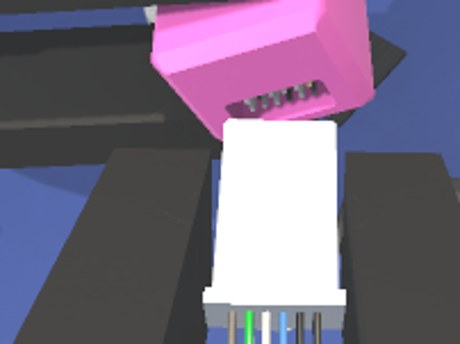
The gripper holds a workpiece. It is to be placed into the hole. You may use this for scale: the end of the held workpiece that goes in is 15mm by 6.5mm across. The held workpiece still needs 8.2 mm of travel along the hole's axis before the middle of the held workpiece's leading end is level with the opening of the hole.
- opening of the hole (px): (280, 105)
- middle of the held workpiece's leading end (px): (280, 132)
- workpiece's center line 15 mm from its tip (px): (277, 230)
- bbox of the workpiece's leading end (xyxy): [224, 118, 336, 147]
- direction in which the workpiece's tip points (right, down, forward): [0.00, -0.78, 0.62]
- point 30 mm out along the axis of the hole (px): (282, 296)
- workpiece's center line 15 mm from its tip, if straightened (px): (281, 229)
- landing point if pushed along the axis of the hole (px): (280, 86)

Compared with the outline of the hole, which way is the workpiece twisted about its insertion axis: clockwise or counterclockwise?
It's twisted clockwise.

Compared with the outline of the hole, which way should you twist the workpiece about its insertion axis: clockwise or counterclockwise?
Twist it counterclockwise.

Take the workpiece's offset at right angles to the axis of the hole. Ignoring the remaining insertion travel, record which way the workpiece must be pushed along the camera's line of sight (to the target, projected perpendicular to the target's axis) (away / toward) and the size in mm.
Away, 4.6 mm

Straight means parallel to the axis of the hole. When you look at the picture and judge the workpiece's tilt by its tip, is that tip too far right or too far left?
The tip is too far right.

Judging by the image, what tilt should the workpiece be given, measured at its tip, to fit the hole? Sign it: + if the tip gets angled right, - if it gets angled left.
-2.0°

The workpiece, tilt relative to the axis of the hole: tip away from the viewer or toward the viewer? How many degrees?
1.0° toward

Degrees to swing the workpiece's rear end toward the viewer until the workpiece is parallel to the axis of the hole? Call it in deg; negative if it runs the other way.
1.0
